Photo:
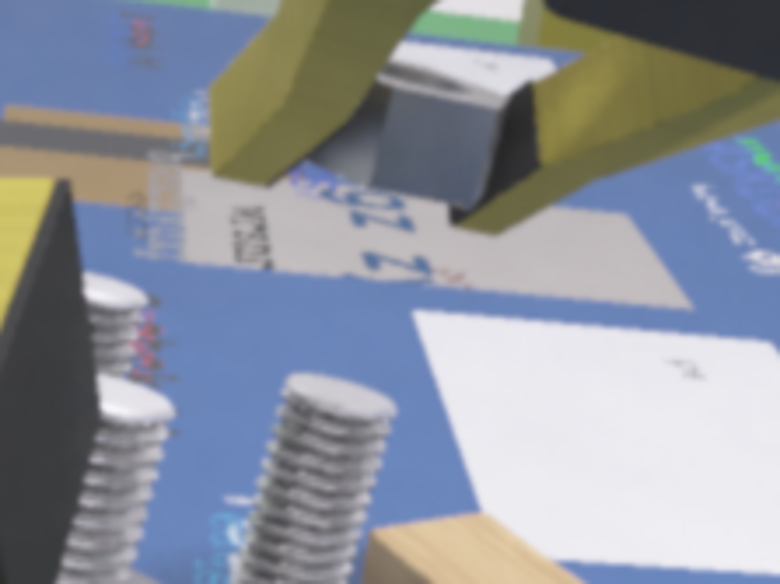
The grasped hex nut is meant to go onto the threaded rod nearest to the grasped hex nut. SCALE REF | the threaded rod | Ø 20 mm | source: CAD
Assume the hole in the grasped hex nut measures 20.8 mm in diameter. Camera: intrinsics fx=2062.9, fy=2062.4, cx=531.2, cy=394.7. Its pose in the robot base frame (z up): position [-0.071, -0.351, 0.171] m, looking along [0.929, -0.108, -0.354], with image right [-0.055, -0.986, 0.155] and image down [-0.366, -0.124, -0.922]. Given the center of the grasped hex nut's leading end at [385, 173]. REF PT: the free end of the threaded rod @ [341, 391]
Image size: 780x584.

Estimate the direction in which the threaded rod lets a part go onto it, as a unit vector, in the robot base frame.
[-0.17, 0.14, -0.98]
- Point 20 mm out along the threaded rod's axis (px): [372, 278]
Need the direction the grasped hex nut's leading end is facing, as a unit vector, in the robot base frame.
[-0.09, 0.12, -0.99]
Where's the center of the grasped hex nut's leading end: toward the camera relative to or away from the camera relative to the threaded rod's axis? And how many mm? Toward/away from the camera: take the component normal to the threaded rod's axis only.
Can't tell exactly from this view: probably between 2.0 mm away and 14.0 mm away. A closer look or another angle would help.
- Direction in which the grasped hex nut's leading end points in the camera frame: [-0.27, 0.93, 0.25]
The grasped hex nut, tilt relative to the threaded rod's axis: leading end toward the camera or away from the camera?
Away
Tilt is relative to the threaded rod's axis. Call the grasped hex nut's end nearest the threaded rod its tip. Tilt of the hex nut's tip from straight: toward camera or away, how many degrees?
Away, 4°
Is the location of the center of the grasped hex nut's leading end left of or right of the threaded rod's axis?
Left
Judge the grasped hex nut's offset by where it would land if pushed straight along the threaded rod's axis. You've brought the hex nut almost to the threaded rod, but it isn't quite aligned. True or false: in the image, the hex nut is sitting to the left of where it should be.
True
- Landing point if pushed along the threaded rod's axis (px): [328, 382]
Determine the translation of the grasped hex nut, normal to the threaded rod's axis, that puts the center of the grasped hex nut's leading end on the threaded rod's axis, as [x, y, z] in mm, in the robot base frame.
[-4.4, -2.3, 0.4]
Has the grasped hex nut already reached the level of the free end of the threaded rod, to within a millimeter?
No
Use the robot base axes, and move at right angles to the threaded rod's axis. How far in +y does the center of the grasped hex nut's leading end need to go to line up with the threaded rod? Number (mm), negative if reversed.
-2.3
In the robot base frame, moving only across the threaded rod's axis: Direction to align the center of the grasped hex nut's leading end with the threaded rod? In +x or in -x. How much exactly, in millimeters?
Unclear from this view: somewhere between 13.0 mm -x and 0.0 mm. A closer look or another angle would help.
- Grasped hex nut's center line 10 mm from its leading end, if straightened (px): [401, 116]
